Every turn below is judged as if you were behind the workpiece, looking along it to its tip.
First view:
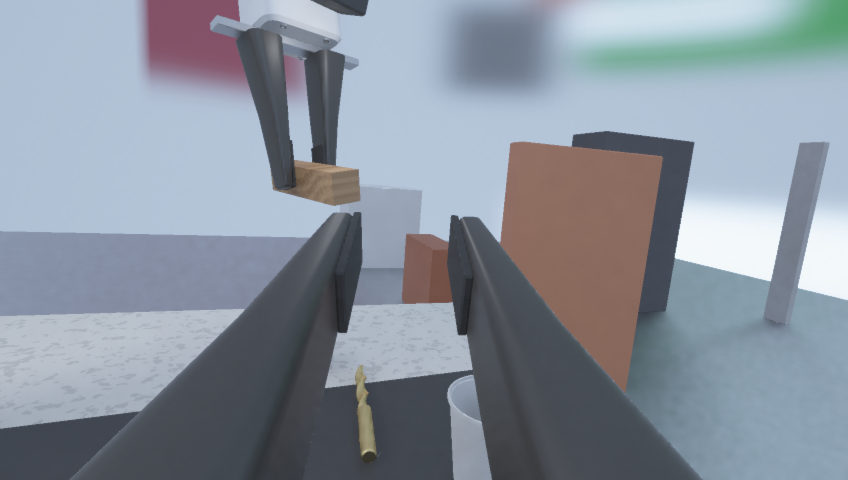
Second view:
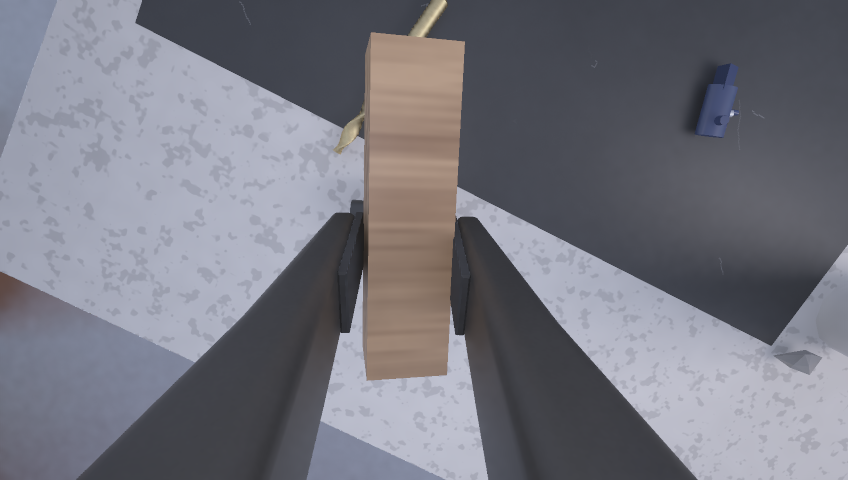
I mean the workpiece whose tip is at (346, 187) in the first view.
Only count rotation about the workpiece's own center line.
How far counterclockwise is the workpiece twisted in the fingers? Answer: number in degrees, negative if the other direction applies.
-9.2
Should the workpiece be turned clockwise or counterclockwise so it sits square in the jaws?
counterclockwise
